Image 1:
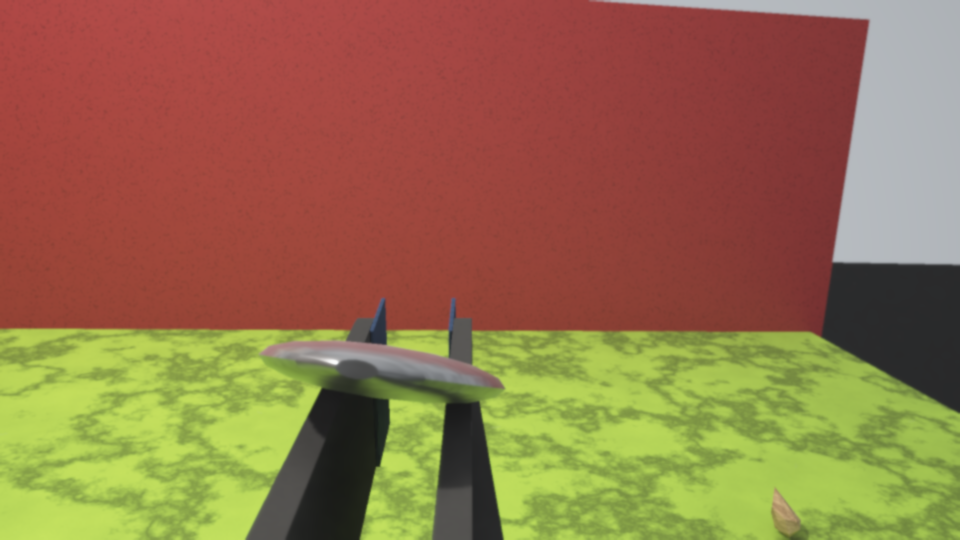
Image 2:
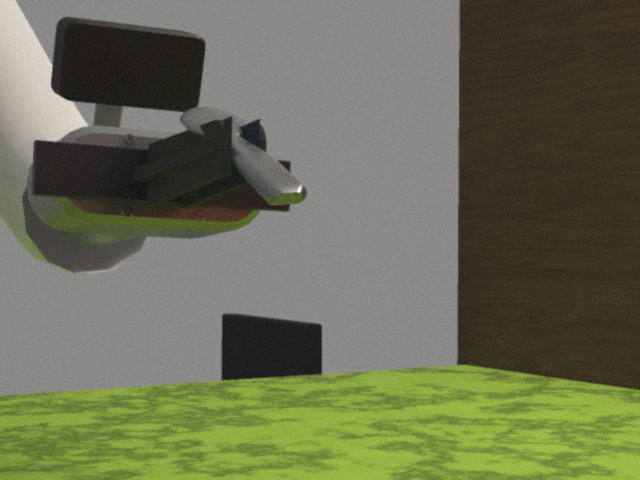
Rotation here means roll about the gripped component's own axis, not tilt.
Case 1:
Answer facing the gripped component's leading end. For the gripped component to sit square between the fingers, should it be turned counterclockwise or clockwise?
clockwise
